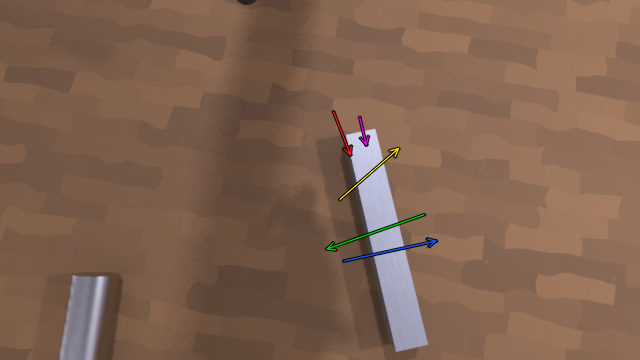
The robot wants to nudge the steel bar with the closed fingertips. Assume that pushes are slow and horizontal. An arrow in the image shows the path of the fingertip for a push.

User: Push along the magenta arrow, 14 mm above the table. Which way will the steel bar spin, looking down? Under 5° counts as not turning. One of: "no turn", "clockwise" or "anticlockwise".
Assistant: no turn

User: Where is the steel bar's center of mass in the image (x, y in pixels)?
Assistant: (382, 234)
